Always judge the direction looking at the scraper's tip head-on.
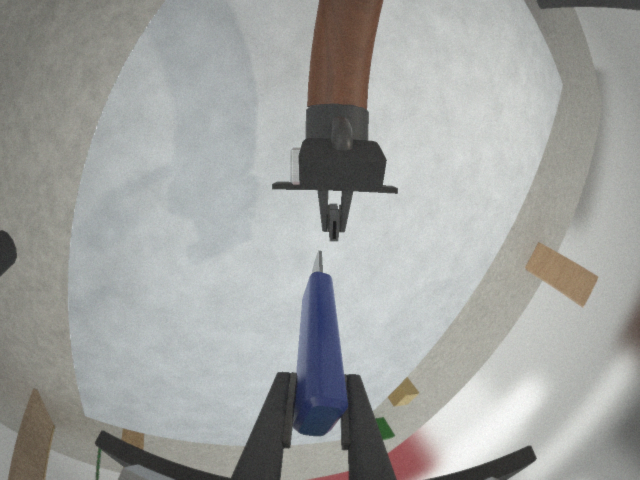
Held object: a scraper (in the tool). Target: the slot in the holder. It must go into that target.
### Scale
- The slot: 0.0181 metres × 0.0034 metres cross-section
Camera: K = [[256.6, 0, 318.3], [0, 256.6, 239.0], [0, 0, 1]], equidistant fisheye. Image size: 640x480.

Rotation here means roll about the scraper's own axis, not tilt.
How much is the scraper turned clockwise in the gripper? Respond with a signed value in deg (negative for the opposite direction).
-16
